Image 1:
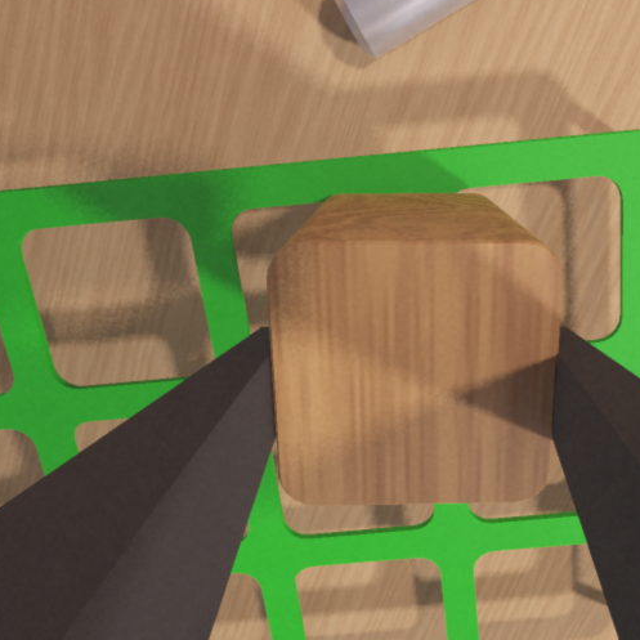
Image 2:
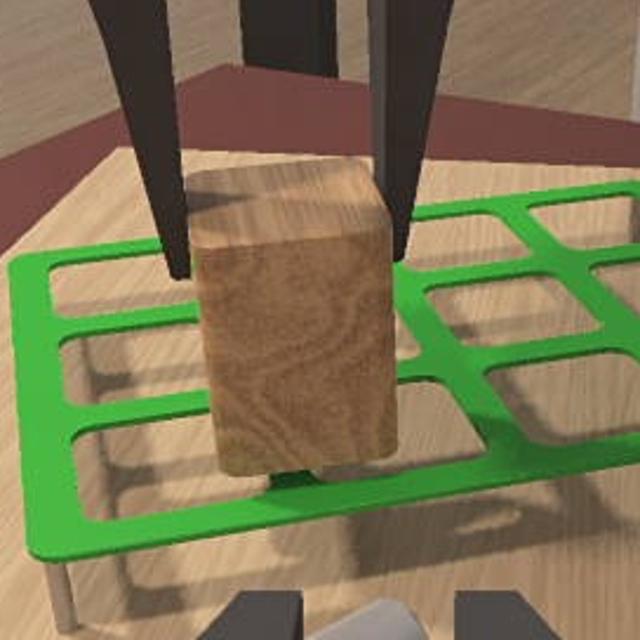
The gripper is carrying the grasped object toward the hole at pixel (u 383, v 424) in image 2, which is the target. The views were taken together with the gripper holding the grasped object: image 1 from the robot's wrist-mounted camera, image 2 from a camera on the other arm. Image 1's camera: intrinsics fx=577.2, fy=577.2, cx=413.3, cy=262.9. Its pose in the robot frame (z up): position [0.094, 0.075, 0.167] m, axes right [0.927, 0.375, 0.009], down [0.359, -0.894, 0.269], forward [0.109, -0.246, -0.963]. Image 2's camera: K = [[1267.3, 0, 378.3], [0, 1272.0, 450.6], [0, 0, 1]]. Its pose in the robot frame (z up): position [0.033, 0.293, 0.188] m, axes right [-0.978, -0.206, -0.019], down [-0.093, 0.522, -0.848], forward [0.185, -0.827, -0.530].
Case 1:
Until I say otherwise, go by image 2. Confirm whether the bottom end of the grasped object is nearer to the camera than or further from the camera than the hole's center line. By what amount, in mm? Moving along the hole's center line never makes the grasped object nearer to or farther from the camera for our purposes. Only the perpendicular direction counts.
Nearer, 6.8 mm

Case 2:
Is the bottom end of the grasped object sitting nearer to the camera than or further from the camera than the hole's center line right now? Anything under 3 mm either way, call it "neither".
Nearer

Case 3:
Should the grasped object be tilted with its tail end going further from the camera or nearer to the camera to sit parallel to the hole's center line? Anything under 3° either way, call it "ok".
ok

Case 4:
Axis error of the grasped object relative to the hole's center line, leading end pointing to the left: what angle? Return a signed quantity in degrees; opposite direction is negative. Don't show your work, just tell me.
-1

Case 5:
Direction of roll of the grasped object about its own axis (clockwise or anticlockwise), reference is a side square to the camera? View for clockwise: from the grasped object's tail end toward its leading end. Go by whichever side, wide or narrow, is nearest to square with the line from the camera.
Anticlockwise

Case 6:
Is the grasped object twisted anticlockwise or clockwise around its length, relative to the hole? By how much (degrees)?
Clockwise, 5°

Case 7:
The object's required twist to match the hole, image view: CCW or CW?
CCW
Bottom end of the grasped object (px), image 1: (408, 279)
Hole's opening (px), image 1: (326, 287)
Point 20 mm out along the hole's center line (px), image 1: (313, 315)
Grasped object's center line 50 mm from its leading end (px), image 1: (414, 360)
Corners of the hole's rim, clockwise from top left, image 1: (225, 211), (403, 194), (419, 358), (255, 373)
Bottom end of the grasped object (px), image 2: (300, 420)
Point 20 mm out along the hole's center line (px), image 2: (382, 354)
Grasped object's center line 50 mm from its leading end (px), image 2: (285, 231)
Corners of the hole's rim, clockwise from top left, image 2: (279, 396), (440, 371), (497, 456), (317, 486)
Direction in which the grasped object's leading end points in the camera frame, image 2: [0.03, 0.83, 0.56]
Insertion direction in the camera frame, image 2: [0.02, 0.85, 0.53]
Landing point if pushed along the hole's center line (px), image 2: (301, 442)
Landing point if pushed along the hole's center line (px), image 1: (408, 272)
